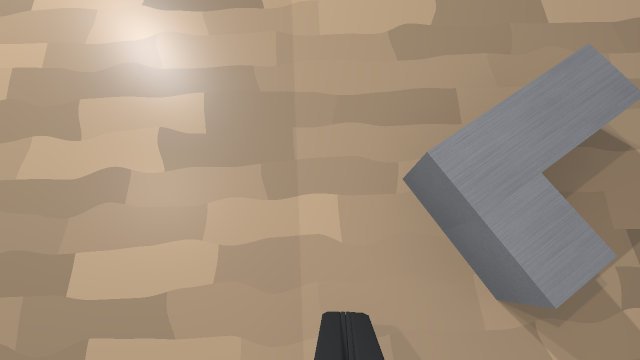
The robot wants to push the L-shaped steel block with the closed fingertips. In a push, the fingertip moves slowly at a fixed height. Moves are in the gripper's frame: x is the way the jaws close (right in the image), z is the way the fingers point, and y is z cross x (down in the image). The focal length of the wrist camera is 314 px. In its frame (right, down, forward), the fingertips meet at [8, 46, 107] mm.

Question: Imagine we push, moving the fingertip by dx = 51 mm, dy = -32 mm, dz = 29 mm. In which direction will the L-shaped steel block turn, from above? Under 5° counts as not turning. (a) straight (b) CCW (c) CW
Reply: a
